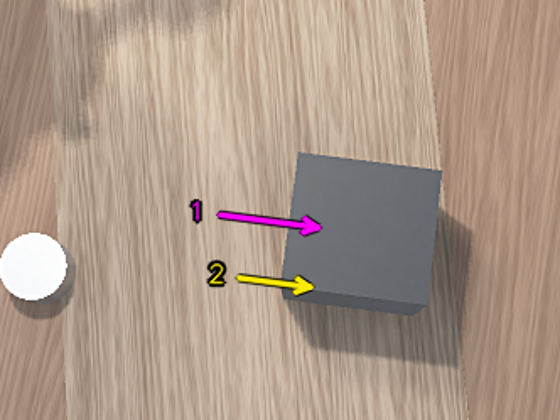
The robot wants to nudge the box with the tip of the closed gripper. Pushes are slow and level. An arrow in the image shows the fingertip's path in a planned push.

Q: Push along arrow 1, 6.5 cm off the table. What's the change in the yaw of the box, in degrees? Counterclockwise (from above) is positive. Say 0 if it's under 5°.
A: 0

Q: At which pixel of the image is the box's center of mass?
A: (358, 238)

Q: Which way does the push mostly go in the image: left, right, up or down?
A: right
